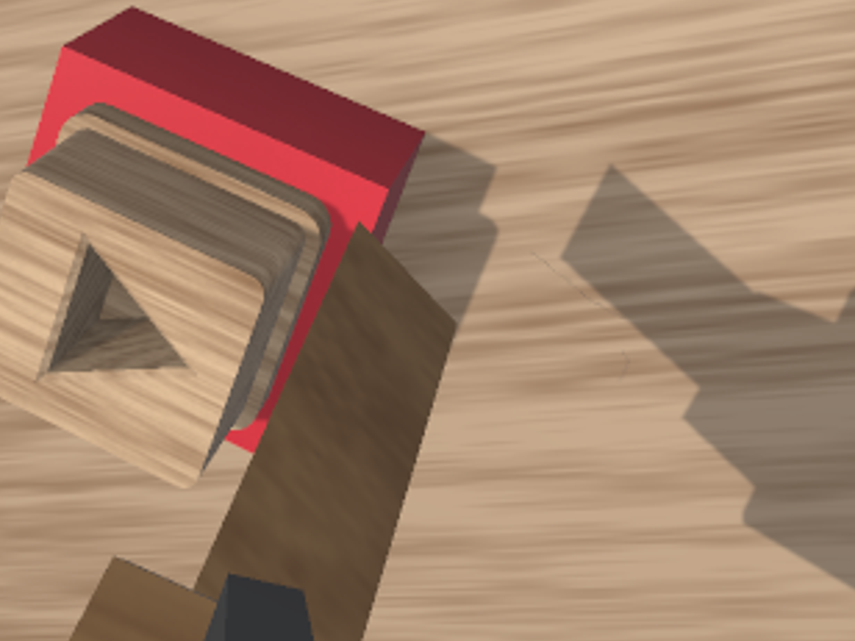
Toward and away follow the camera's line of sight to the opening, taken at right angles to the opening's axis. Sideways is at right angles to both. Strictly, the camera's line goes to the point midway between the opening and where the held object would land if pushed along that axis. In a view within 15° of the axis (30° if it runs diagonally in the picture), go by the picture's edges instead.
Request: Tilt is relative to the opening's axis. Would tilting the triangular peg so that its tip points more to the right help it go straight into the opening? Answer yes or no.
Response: yes
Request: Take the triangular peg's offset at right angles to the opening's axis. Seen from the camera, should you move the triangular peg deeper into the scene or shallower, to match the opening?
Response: Deeper
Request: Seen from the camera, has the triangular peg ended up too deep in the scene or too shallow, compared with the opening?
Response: Too shallow
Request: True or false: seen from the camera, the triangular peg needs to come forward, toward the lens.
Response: False
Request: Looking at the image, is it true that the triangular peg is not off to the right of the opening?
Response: No
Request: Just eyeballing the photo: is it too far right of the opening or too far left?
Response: It's too far right.
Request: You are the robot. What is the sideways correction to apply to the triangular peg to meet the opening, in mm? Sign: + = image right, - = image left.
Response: -23.2 mm
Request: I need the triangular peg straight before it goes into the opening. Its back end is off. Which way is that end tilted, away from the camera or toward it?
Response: Away from the camera.
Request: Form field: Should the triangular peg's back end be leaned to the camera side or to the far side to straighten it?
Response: The back end should be leaned 9° to the camera side.
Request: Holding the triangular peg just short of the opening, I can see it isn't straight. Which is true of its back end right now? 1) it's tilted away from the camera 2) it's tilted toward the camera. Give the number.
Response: 1
